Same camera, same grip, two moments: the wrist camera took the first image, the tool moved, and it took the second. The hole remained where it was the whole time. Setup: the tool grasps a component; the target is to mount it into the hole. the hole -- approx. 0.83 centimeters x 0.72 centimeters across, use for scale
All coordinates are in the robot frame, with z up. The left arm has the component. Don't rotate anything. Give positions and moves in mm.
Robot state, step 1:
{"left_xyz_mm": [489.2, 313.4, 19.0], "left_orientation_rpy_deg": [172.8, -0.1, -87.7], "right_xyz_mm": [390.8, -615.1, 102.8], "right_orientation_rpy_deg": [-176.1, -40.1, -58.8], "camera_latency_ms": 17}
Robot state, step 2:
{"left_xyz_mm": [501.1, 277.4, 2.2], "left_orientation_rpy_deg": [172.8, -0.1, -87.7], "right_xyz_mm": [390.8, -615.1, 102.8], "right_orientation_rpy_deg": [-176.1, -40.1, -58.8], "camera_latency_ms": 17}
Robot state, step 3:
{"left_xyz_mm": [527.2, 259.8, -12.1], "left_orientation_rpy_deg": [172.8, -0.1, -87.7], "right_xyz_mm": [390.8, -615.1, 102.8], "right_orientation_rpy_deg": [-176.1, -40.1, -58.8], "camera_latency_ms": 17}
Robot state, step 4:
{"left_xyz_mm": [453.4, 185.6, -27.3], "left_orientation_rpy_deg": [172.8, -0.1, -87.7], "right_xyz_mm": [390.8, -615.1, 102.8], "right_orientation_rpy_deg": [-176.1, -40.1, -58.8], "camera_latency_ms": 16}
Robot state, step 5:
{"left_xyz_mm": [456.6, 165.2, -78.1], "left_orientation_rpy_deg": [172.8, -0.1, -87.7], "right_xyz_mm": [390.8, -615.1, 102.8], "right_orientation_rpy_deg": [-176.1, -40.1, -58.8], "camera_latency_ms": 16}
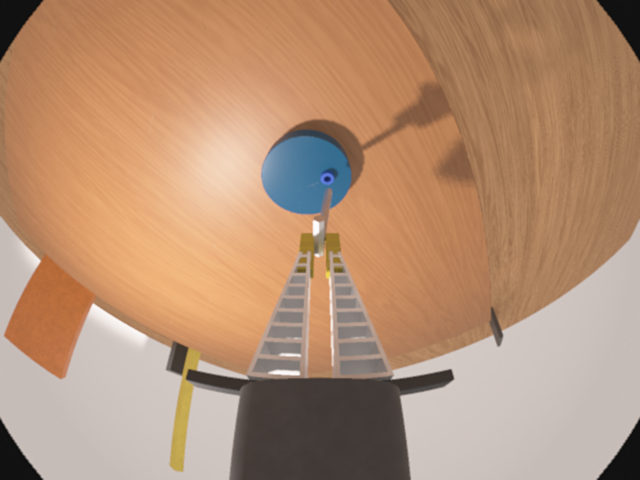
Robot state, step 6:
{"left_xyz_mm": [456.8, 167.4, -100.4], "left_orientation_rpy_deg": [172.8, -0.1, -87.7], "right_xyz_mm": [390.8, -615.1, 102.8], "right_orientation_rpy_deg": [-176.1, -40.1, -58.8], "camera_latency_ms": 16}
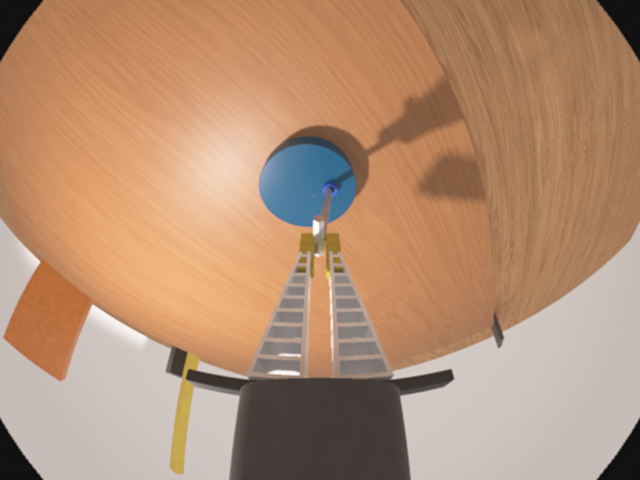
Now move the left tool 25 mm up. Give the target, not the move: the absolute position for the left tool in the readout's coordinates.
[456.8, 167.4, -75.4]

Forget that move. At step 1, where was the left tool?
[489.2, 313.4, 19.0]
